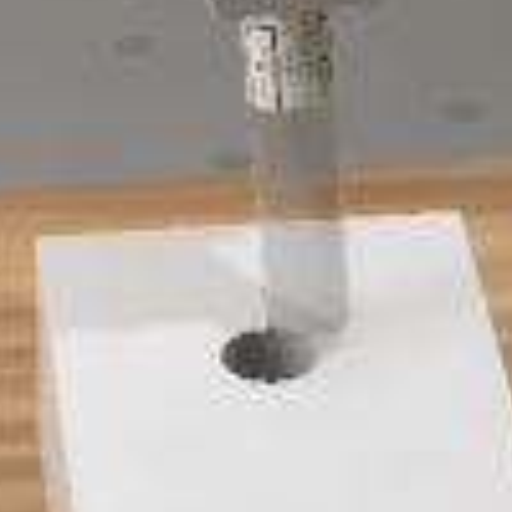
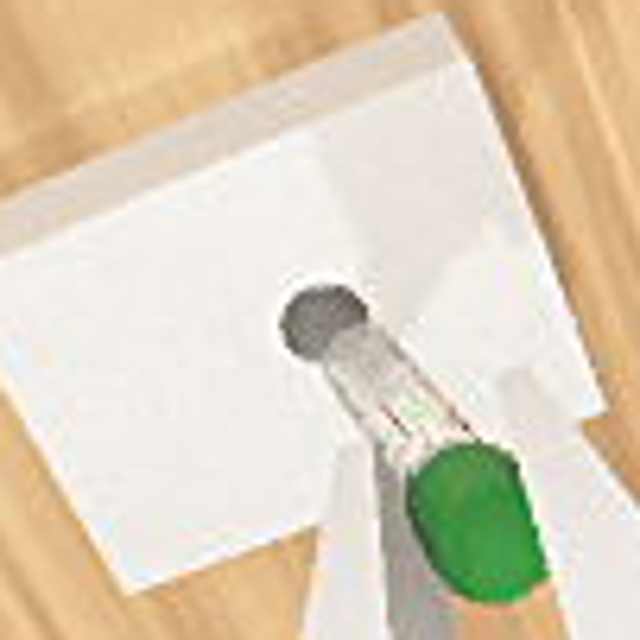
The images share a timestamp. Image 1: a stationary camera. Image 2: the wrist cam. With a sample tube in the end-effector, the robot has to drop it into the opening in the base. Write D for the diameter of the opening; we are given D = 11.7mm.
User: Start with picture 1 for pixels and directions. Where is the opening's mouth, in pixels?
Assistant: (270, 355)
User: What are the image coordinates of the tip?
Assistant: (309, 322)
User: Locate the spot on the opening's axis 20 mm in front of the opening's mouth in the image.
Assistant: (270, 210)
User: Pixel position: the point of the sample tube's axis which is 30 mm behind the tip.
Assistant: (290, 83)
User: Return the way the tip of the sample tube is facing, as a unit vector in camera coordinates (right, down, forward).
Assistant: [0.06, 0.96, 0.27]
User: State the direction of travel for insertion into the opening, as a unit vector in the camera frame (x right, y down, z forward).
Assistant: [-0.03, 0.89, 0.45]
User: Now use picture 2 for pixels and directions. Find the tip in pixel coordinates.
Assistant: (358, 358)
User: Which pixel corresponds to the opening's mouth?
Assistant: (325, 325)
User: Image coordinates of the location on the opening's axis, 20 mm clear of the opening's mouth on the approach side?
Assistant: (333, 394)
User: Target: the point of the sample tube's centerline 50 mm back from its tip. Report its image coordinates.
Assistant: (474, 510)
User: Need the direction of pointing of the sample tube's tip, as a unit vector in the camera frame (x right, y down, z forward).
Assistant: [-0.17, -0.30, 0.94]
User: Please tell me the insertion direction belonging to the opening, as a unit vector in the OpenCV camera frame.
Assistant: [-0.02, -0.43, 0.90]
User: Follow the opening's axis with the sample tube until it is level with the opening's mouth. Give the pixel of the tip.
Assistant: (357, 349)
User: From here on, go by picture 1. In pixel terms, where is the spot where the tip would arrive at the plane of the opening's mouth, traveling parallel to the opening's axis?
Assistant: (308, 341)
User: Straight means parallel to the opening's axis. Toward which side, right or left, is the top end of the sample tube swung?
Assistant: left
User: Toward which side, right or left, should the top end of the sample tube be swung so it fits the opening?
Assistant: right
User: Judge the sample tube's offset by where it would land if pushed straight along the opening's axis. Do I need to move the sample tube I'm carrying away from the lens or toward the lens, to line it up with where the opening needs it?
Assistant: I need to move it toward the lens.
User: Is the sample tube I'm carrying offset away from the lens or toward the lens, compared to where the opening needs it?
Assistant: It's offset away from the lens.
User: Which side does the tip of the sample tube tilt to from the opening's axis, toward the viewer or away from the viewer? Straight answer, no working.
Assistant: toward
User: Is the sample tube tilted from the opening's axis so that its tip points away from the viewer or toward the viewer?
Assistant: toward
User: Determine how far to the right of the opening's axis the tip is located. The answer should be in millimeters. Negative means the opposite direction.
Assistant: 4.6
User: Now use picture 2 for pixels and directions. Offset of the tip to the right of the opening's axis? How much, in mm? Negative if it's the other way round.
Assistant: 3.7
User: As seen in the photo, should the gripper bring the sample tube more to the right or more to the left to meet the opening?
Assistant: It should bring it more to the left.
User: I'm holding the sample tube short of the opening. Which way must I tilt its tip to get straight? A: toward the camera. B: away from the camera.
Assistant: A
